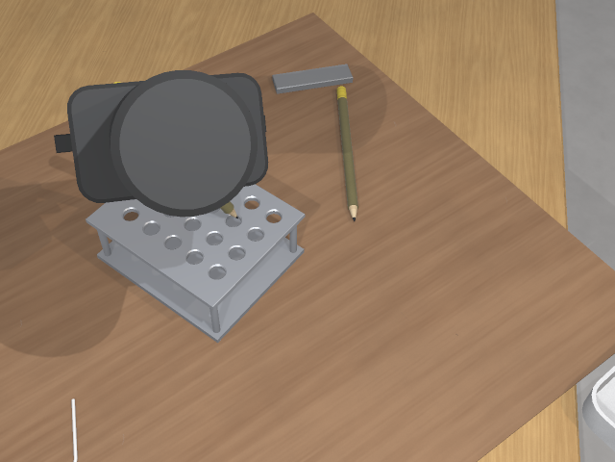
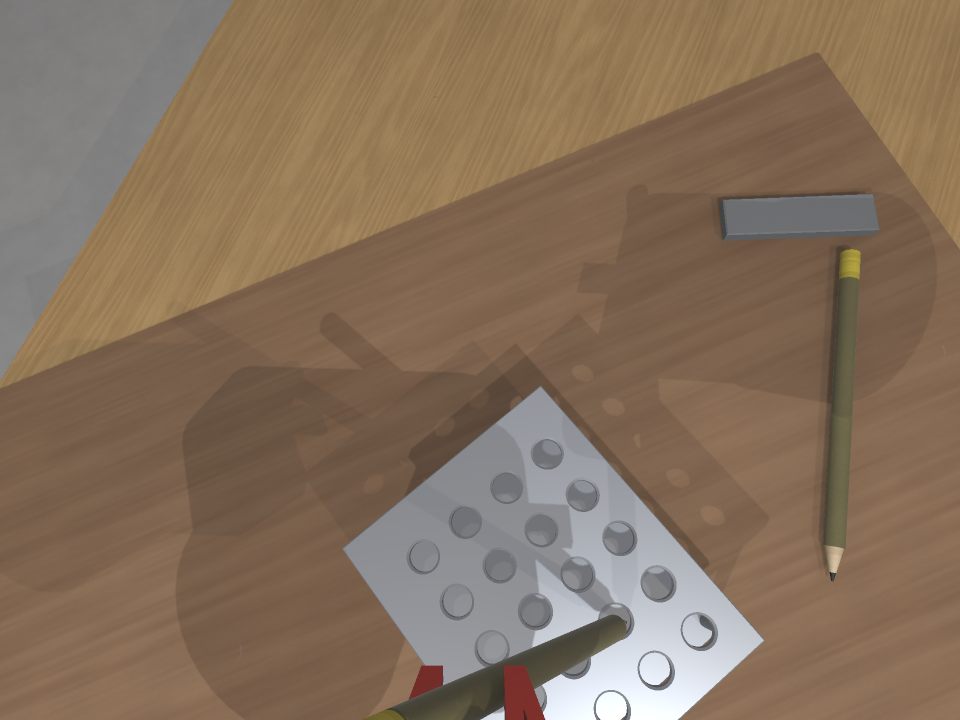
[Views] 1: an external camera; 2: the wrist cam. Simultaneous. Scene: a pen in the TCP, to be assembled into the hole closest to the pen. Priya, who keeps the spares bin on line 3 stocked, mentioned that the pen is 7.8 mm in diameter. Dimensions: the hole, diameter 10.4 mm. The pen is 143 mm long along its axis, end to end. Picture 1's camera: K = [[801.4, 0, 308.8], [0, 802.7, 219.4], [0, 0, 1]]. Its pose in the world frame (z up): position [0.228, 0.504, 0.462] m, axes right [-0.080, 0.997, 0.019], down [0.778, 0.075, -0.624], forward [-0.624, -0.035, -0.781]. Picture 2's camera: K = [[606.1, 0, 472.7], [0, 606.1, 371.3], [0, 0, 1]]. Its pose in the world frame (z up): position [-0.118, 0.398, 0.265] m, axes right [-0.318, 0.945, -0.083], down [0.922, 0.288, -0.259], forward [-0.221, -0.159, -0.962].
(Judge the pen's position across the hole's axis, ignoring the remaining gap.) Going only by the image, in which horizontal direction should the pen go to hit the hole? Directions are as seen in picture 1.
Leftward

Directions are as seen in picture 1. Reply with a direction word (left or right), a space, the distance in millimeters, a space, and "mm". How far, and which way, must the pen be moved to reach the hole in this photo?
left 3.0 mm

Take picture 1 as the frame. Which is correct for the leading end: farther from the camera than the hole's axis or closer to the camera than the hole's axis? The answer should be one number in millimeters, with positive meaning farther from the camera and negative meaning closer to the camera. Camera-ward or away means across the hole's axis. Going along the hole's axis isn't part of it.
0.3

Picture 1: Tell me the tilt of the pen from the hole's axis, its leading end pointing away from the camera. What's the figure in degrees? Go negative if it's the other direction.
4

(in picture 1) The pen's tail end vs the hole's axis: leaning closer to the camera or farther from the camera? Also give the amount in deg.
closer, 4°

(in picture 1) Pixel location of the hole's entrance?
[233, 220]

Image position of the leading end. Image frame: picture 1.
[237, 218]

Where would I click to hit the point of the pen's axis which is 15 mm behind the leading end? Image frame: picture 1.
[227, 207]

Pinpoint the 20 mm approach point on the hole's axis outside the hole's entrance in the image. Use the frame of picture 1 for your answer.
[231, 200]

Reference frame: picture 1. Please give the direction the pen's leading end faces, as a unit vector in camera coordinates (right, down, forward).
[0.38, 0.48, 0.79]

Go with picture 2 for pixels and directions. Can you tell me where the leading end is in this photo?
[625, 622]

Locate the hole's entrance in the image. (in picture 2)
[616, 621]

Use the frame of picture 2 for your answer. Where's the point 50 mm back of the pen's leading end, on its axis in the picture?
[573, 648]

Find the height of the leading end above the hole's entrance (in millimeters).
1.3 mm

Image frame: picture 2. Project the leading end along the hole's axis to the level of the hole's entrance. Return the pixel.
[625, 621]

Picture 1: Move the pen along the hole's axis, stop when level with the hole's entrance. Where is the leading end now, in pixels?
[237, 219]
